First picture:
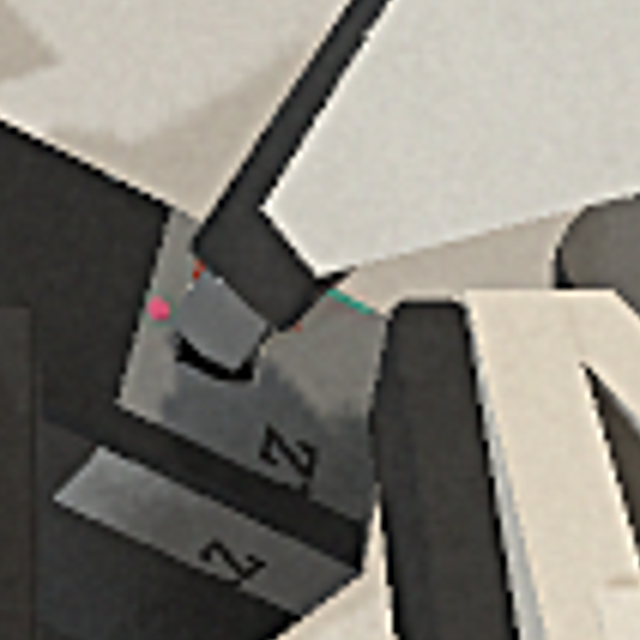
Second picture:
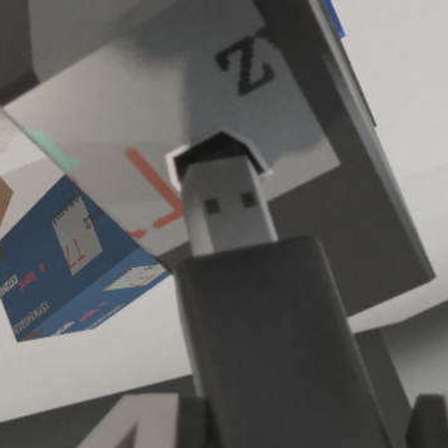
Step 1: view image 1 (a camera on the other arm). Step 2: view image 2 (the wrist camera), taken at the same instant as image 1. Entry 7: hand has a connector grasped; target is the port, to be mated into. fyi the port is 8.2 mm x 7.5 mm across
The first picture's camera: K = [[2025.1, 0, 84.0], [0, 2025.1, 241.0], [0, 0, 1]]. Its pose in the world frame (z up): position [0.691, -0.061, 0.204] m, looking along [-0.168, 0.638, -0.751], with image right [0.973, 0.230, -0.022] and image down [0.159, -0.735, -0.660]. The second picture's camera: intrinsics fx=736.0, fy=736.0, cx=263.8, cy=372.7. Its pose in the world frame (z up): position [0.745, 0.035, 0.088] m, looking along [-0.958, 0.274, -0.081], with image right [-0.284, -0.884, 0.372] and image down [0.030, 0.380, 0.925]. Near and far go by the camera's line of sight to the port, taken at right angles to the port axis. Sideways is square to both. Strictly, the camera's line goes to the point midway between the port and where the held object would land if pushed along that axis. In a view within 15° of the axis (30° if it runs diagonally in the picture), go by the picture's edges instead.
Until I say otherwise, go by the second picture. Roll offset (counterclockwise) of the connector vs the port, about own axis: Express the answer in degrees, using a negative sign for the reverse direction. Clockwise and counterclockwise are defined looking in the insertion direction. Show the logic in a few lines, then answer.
Across its tip, its midline runs from (180, 190) to (255, 176)
Matched to the port, that would run from (185, 200) to (252, 165)
So it's rolled about 26° clockwise
Answer: -26

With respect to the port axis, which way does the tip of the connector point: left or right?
left

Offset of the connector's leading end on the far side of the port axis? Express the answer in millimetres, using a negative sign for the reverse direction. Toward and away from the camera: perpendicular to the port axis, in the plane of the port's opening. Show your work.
The second picture: tip at (218, 183), port at (214, 167)
The first picture: tip at (222, 327), port at (220, 342)
Let g be the gap along the axis, d the offset away from the second picture's camera, and s the offset to the right in the second picture
s ≈ -0.1 mm
In the second picture it looks 1.6 mm out along the axis: 0.69 g + 0.72 d = 1.6
In the first picture it looks -0.8 mm across the axis (right is positive): -1.0 d + 0.09 s = -0.8
Solving: g = 1.5 mm, d = 0.8 mm
Answer: +0.8

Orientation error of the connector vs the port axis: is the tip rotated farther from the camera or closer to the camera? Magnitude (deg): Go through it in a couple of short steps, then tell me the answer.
Tip at (218, 183)
20 mm back along its center line: (266, 349)
If it were straight, that would be at (256, 341)
The difference has a component of 11.3 px farther from the camera
At about 5.93 px/mm, that's 11.3 / 5.93 = 1.9 mm
Its back end leans asin(1.9 / 20) = 5° that way, so its tip points closer to the camera
Answer: 5 degrees closer

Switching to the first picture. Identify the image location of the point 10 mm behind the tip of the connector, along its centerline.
(266, 266)

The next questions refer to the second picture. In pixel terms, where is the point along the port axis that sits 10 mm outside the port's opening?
(232, 239)

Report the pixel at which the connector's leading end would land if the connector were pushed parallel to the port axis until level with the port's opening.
(215, 173)

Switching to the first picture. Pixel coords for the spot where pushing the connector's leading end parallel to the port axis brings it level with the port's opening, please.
(214, 335)

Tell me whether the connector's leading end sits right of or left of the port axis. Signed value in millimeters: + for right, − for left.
-0.8
